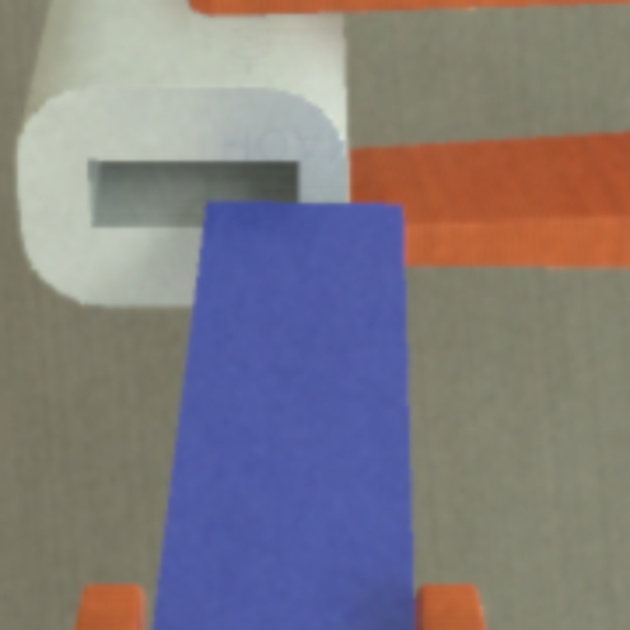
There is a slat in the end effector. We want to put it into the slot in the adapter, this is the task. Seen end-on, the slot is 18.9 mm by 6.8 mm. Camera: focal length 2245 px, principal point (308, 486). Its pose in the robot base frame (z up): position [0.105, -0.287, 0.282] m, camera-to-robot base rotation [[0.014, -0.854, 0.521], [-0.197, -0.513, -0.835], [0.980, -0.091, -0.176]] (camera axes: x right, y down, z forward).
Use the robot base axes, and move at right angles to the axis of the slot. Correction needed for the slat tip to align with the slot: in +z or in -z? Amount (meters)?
-z, 0.0092 m

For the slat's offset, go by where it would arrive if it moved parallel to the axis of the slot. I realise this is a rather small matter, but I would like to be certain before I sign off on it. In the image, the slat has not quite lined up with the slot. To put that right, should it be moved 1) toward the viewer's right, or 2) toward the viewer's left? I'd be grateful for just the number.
2

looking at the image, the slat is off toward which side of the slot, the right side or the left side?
the right side

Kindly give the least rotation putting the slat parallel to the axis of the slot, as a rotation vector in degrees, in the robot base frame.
[1, 1, 0]

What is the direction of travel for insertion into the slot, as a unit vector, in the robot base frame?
[0.91, -0.39, -0.09]

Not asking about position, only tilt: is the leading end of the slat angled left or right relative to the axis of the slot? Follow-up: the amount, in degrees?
Right, 1°

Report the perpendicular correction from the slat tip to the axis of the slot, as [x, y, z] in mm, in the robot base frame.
[1.1, 4.8, -9.2]

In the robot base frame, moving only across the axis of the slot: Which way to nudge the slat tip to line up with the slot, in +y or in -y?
+y

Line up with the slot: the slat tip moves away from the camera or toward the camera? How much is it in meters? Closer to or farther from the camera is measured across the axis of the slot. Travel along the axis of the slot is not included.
Toward, 0.0026 m

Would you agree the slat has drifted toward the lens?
No
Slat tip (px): (304, 228)
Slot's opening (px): (193, 194)
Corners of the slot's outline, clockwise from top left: (87, 160), (298, 161), (298, 228), (90, 227)
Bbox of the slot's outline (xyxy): [87, 160, 298, 228]
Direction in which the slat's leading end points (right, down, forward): [0.02, -0.57, 0.82]
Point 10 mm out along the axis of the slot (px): (189, 247)
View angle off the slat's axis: 28°

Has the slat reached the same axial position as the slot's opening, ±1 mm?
Yes
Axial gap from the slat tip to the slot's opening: 0.0008 m
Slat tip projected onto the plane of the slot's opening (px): (304, 224)
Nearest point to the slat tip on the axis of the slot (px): (193, 198)
